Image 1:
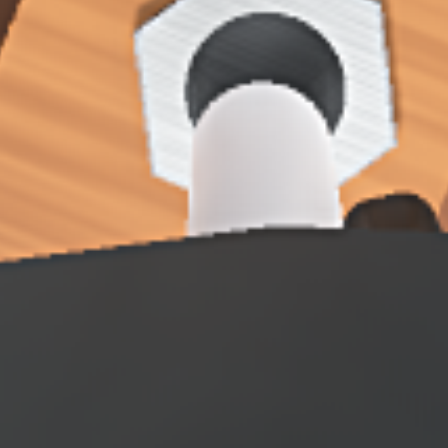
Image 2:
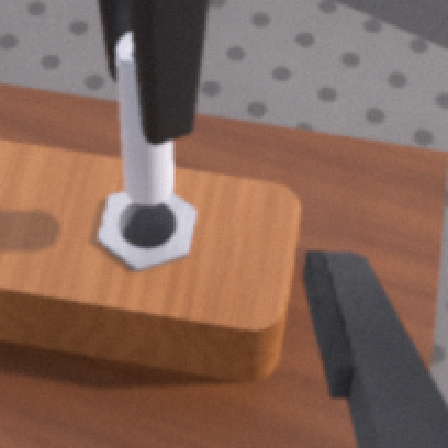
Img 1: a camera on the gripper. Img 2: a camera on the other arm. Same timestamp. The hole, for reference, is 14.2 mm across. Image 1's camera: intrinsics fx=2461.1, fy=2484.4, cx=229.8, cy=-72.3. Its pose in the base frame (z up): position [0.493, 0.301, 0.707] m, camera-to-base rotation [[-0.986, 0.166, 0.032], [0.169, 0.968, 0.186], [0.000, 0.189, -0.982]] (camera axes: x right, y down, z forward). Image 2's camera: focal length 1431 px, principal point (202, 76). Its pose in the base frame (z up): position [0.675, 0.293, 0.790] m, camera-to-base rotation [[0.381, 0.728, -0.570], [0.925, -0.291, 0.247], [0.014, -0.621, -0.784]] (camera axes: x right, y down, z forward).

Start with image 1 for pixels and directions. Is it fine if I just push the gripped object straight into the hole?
Yes. It's lined up and straight, so slide it straight in.
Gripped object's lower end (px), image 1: (261, 151)
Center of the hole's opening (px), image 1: (265, 91)
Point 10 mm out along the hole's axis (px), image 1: (267, 122)
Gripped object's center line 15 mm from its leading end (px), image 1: (263, 206)
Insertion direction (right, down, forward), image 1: [0.00, -0.19, 0.98]
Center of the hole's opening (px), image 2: (147, 223)
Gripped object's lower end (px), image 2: (148, 185)
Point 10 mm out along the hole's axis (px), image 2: (146, 200)
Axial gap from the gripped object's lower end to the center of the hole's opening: 17.1 mm
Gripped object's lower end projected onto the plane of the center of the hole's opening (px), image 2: (149, 225)
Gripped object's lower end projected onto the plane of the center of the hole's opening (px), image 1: (259, 96)
